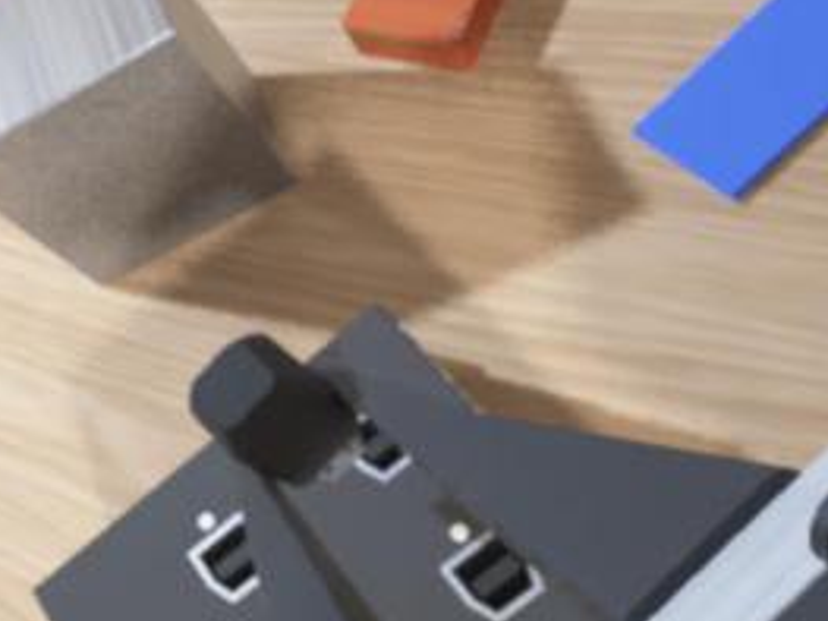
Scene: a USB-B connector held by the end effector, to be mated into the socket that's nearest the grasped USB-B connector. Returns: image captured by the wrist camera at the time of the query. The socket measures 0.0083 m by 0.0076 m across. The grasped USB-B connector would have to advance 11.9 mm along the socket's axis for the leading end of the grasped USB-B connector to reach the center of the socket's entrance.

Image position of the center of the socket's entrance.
(382,439)

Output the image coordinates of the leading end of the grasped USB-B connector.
(331,446)

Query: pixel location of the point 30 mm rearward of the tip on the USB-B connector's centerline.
(253,398)

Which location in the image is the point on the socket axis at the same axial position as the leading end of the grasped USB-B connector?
(360,422)

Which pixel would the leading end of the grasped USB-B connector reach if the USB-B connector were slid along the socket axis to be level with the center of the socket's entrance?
(354,461)

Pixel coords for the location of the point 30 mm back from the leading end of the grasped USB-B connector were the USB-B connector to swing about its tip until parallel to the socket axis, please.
(253,398)

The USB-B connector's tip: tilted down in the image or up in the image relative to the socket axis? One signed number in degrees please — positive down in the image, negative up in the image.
0

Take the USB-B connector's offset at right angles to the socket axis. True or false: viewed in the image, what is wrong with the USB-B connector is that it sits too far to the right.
False

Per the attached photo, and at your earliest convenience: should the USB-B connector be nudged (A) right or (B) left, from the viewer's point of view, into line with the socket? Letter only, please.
A

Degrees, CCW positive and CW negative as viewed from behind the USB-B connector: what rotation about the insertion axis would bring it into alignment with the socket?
-7°

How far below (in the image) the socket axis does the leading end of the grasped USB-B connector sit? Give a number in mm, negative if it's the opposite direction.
3

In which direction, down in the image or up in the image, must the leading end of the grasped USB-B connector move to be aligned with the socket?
up
